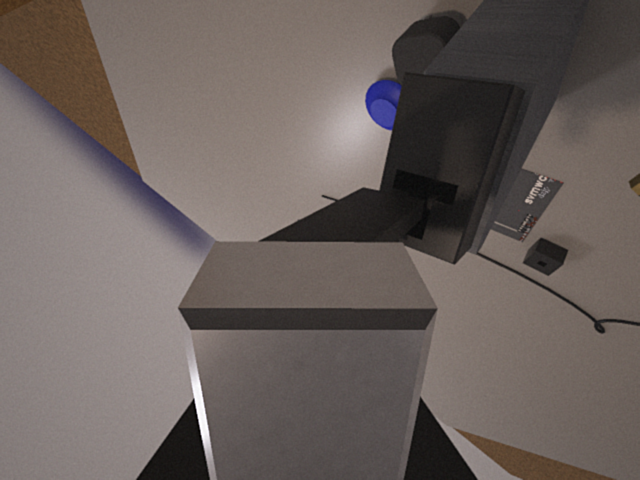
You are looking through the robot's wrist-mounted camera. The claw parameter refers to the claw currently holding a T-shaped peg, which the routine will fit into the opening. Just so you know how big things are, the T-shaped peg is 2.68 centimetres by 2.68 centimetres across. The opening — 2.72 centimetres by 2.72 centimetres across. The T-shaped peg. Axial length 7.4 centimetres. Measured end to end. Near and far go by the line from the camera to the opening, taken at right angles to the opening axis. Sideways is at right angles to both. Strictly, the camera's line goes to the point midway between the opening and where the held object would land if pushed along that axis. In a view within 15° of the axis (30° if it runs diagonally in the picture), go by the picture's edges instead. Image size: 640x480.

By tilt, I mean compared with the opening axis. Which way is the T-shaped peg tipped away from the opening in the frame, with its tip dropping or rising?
rising

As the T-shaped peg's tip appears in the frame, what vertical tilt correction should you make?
Tip tilted down

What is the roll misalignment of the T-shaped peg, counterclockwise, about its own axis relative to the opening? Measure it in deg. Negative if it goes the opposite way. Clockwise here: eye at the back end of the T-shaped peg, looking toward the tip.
4.7

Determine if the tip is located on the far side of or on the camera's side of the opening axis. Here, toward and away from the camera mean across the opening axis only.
far side

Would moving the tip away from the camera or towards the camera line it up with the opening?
towards

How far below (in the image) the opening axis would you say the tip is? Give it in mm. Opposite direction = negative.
0.5
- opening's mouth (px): [418, 207]
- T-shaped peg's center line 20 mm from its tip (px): [367, 239]
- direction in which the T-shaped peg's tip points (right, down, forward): [0.55, -0.35, 0.76]
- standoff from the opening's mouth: 12.1 mm
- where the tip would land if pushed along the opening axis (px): [400, 217]
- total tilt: 5.9°
